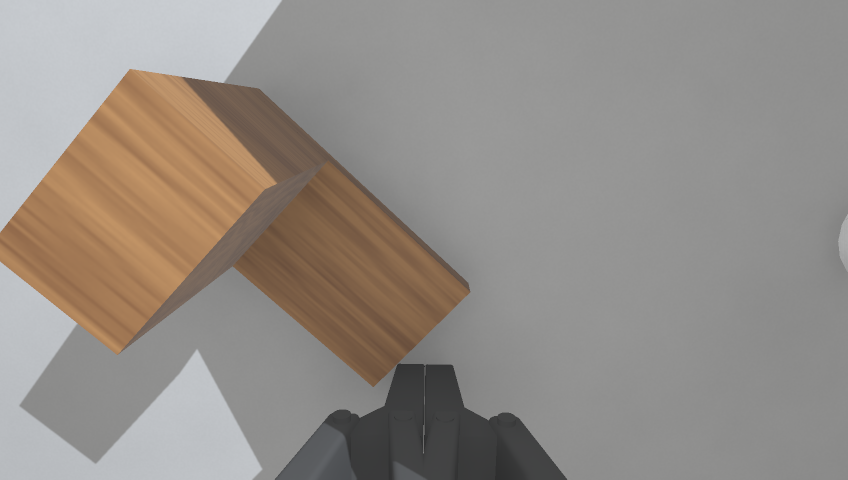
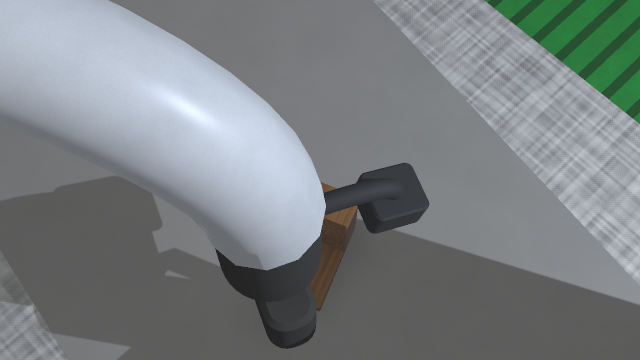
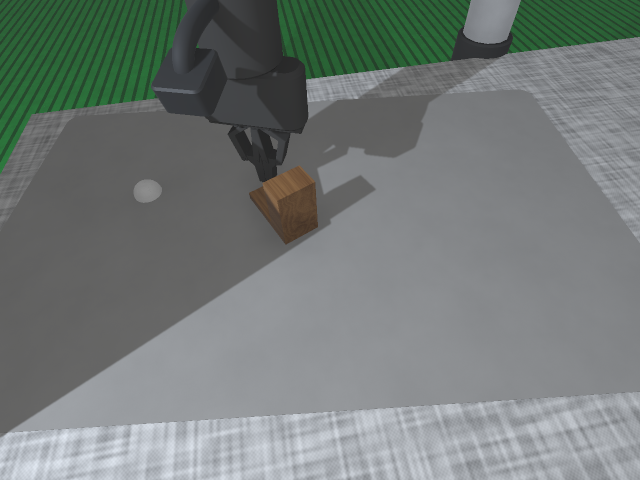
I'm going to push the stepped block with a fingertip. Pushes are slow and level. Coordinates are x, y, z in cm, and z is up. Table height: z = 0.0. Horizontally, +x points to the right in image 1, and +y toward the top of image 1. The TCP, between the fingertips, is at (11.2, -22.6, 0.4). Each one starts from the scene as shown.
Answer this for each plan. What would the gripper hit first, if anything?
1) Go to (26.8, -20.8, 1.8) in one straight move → Nothing
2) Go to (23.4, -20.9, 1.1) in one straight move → Nothing
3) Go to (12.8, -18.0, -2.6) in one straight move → The stepped block
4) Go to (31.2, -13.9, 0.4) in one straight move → The dome
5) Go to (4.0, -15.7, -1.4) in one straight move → The stepped block
